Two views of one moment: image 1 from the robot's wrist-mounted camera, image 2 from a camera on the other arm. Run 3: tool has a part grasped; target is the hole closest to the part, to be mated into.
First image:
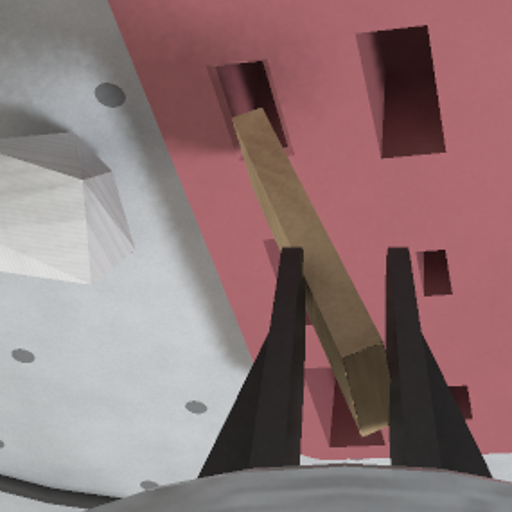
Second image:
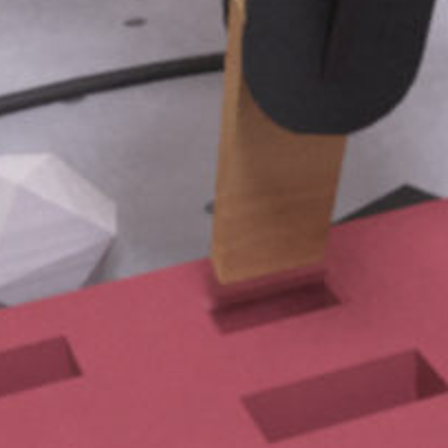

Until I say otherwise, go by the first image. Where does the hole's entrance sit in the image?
(251, 112)
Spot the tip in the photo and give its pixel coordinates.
(257, 150)
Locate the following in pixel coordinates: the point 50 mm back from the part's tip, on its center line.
(352, 350)
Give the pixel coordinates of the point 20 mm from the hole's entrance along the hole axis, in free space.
(234, 183)
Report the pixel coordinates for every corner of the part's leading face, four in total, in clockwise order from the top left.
(231, 117), (261, 107), (281, 180), (253, 190)
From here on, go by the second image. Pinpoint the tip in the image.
(267, 259)
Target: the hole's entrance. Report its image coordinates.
(275, 301)
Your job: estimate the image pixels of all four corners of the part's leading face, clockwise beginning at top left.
(209, 258), (312, 234), (324, 261), (220, 285)
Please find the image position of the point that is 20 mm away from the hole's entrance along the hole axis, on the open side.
(267, 196)
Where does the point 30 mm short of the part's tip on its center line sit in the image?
(283, 135)
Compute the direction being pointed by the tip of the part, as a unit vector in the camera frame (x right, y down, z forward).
[-0.07, 0.57, 0.82]
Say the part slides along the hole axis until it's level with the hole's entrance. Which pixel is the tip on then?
(271, 310)
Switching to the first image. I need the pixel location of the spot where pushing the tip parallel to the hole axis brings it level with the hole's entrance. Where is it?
(264, 117)
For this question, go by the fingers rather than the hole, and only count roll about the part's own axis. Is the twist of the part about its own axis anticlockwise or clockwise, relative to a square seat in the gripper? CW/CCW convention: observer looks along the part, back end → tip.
anticlockwise
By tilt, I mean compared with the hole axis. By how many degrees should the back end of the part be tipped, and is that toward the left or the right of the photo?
22.1°, toward the left.
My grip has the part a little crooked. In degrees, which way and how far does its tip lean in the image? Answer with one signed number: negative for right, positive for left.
22.1°
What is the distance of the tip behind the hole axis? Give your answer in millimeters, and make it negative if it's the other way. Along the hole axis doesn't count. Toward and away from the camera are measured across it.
0.5
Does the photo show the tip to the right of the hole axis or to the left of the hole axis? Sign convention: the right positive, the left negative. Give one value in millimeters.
2.6
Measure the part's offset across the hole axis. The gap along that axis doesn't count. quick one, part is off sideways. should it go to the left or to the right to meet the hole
to the left
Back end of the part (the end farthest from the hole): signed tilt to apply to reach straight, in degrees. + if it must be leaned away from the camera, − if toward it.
10.3°
